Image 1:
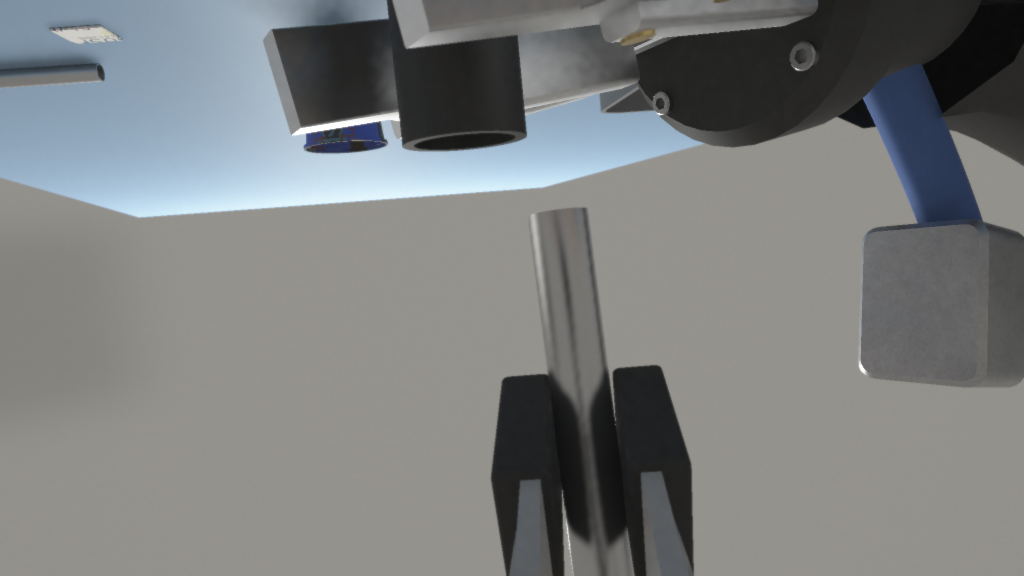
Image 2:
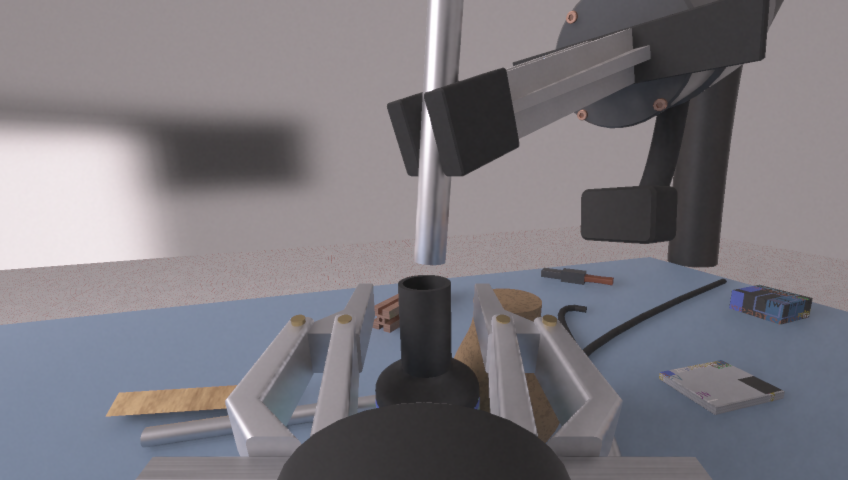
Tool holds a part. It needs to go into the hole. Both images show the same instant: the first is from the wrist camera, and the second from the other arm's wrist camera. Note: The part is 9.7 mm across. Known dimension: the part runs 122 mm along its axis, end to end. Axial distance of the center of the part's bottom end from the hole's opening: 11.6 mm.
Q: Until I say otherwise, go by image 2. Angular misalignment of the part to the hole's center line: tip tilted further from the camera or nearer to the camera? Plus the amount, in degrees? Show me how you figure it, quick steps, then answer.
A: Tip at [429, 261]
50 mm back along its center line: [440, 87]
If it were straight, that would be at [425, 86]
The difference has a component of 0.7 px further from the camera
At about 0.79 px/mm, that's 0.7 / 0.79 = 0.9 mm
Its back end leans asin(0.9 / 50) = 1° that way, so its tip points nearer to the camera
Answer: 1° nearer

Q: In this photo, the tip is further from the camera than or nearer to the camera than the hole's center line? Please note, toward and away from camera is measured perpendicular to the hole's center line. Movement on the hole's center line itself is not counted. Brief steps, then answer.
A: Image 2: tip at [429, 261], hole at [424, 282]
Image 1: tip at [557, 212], hole at [465, 142]
Let g be the gap along the axis, d the offset away from image 2's camera, and s the offset to the right in image 2
s ≈ 1.9 mm
In image 2 it looks 6.4 mm out along the axis: 0.95 g + 0.31 d = 6.4
In image 1 it looks 13.5 mm across the axis (right is positive): -0.87 d + 0.5 s = 13.5
Solving: g = 11.4 mm, d = -14.4 mm
Answer: Nearer

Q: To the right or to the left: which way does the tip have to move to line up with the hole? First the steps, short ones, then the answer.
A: Tip at [429, 261], hole at [424, 282]
Gap along the axis ≈ 11.6 mm
Pushed straight in, it lands at [430, 297]
Its miss has a component of 5.8 px to the right
Scale that way ≈ 3.03 px/mm
Offset = 5.8 / 3.03 = 1.9 mm
Answer: Left

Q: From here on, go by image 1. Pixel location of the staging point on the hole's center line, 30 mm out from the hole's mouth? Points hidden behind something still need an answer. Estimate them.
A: [485, 341]

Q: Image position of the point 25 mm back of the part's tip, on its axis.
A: [577, 369]

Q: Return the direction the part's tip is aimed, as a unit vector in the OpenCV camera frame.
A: [-0.13, -0.99, 0.01]

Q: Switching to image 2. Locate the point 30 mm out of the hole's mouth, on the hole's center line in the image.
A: [421, 196]

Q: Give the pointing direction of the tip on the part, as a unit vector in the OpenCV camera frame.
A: [-0.06, 0.98, 0.18]

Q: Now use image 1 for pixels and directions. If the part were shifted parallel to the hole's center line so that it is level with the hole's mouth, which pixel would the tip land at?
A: [550, 139]
